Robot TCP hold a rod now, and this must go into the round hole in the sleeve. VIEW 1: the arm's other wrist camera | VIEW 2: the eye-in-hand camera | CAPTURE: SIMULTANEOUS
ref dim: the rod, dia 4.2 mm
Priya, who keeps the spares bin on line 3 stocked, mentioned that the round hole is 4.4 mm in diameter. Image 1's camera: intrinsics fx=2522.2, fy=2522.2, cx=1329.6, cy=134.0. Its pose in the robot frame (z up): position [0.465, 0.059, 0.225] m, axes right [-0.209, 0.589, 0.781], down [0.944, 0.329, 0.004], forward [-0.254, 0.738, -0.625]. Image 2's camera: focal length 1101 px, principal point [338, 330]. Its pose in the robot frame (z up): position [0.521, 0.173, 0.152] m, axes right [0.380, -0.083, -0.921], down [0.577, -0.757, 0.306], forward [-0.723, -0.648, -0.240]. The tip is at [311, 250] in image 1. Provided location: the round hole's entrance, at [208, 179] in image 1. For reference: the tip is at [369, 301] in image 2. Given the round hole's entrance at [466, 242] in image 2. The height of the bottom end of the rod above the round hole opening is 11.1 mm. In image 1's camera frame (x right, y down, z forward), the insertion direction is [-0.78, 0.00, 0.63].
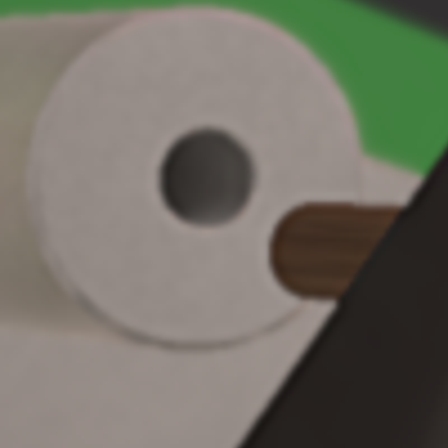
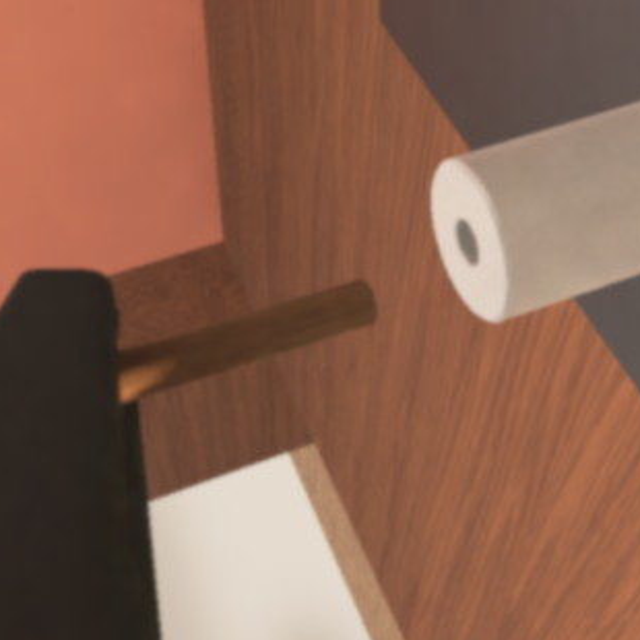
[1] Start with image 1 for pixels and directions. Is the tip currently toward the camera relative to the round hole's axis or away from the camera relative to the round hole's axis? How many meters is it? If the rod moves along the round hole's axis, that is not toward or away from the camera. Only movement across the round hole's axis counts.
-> Toward, 0.001 m
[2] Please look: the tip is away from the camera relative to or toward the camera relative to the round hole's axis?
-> Toward
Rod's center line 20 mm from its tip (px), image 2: [146, 369]
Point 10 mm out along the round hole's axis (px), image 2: [366, 275]
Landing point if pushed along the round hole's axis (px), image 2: [482, 263]
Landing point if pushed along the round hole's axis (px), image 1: [179, 242]
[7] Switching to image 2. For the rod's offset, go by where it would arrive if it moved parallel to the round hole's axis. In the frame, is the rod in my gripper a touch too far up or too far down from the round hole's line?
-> down
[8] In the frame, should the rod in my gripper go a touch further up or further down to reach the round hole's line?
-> up
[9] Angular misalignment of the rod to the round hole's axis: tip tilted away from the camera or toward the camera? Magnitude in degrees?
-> Away, 1 degree
